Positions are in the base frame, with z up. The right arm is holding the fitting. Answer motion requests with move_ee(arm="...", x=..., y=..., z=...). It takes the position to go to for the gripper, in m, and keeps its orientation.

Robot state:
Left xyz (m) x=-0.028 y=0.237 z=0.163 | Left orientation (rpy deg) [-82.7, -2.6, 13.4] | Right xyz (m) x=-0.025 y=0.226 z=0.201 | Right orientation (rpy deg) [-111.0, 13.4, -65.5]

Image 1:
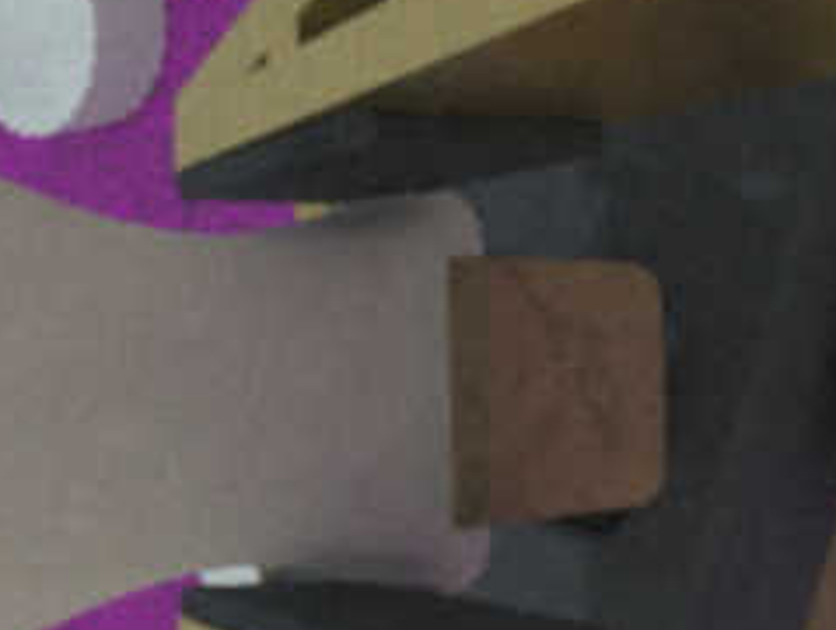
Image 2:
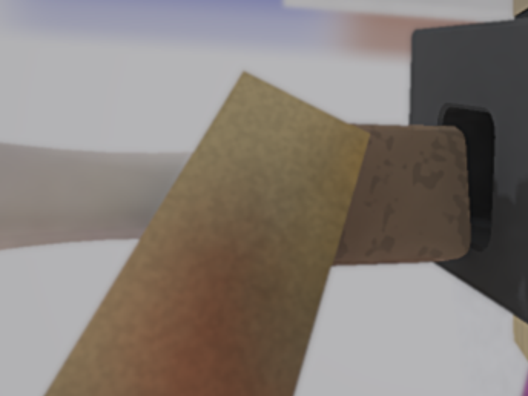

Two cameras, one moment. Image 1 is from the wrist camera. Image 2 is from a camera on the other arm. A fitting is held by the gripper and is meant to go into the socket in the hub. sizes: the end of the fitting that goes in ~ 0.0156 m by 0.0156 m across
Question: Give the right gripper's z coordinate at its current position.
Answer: 0.201

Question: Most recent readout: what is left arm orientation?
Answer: [-82.7, -2.6, 13.4]
